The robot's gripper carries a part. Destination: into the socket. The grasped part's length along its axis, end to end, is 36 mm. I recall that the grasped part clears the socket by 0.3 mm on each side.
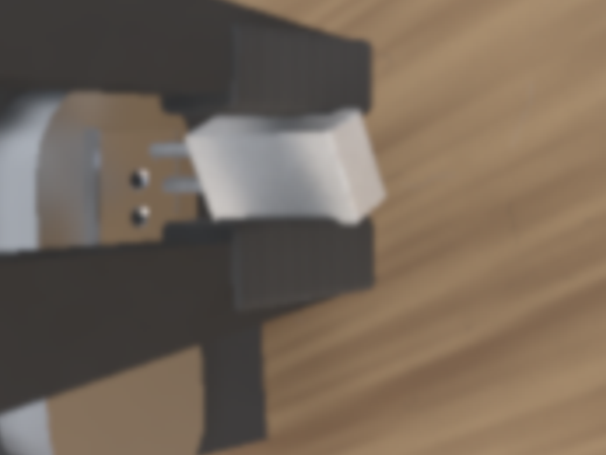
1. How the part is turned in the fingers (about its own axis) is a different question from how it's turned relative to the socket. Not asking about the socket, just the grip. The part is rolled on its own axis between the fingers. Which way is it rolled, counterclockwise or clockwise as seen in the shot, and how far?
Counterclockwise, 26°
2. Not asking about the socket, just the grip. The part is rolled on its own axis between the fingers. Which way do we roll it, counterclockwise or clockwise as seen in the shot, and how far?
Clockwise, 26°
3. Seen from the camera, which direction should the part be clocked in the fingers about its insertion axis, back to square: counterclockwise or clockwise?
clockwise
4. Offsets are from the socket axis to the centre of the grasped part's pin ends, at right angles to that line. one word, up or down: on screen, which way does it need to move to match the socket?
down
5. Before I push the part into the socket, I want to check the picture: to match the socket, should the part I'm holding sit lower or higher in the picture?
lower
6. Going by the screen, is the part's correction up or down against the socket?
The correction is down on the screen.
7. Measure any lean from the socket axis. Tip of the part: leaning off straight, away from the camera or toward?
Toward
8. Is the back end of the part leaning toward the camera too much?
No
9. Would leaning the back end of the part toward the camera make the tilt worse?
No
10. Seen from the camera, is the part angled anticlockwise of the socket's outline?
Yes
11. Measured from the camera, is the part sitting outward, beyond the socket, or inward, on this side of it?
Inward
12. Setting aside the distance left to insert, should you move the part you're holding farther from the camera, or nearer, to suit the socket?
Farther
